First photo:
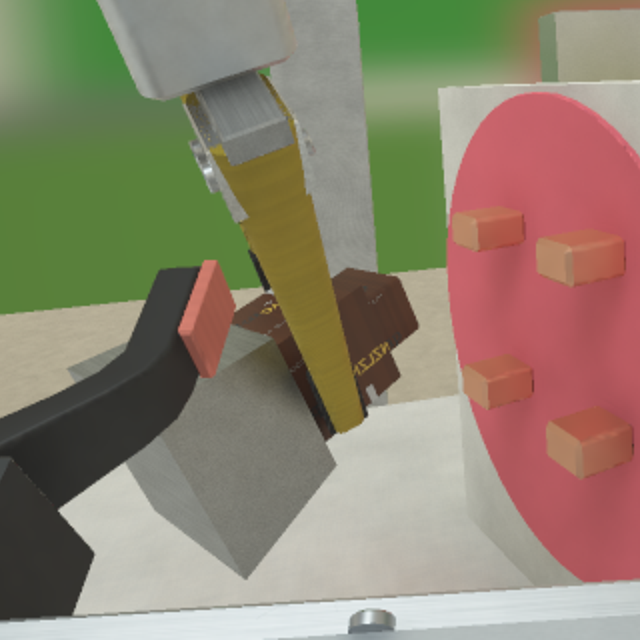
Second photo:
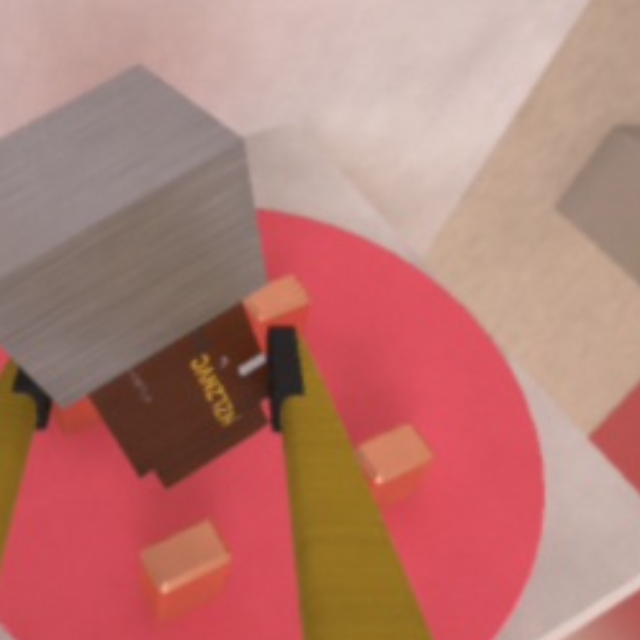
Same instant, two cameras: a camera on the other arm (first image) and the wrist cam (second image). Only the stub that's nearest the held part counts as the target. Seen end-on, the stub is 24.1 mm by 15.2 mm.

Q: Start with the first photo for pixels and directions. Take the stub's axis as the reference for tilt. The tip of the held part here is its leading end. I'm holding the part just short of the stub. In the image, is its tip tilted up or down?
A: Up

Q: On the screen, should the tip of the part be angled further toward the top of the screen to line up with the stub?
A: No

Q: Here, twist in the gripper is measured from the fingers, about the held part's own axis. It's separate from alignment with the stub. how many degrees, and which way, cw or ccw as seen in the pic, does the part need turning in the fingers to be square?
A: 26° cw

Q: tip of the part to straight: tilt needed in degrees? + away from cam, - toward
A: -11°
